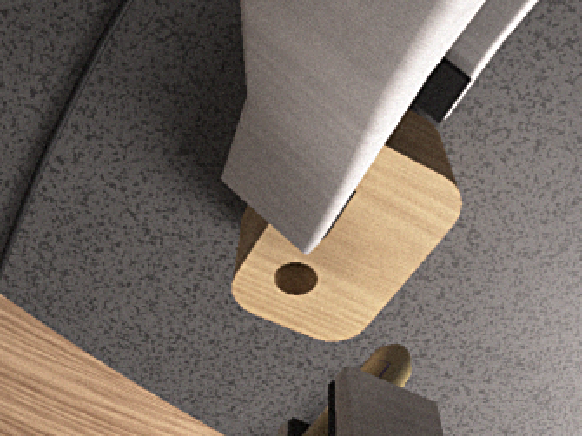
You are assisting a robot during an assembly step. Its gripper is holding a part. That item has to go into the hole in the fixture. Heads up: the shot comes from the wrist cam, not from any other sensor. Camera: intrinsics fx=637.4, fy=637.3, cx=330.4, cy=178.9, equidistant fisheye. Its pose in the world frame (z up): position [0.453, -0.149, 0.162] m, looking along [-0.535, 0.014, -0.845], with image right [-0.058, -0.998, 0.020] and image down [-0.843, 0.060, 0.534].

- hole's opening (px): (295, 278)
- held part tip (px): (396, 357)
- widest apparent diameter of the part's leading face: 29 px
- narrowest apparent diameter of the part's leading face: 26 px
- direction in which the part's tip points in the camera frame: [0.34, -0.09, 0.93]
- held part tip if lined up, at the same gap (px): (294, 329)
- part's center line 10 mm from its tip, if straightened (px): (400, 386)
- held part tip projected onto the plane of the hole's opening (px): (389, 306)
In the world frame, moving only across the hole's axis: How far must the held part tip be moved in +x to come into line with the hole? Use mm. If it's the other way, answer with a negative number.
12.6
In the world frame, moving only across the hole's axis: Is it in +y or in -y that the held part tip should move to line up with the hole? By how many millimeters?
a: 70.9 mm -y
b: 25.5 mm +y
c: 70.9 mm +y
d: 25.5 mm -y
b
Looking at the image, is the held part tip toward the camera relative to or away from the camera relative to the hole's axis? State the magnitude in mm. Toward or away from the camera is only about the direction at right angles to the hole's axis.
away, 12.5 mm
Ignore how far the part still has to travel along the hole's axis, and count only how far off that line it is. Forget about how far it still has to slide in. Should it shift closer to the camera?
Yes
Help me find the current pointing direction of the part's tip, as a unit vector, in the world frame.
[-0.44, -0.34, -0.83]
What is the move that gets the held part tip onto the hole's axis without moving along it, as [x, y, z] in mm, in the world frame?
[12.6, 25.5, 0.0]
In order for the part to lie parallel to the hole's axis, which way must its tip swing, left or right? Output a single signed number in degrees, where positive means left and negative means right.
20
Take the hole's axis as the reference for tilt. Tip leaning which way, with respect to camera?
Away from the camera.
